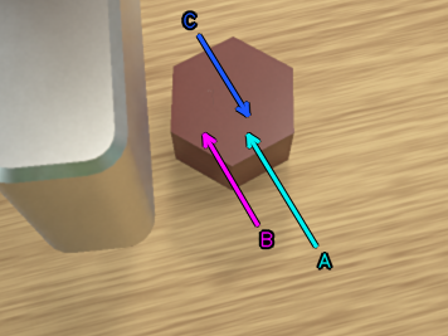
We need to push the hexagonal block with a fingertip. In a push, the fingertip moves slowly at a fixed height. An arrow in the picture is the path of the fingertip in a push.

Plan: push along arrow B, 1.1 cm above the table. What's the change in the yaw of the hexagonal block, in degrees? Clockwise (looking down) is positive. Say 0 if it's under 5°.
35
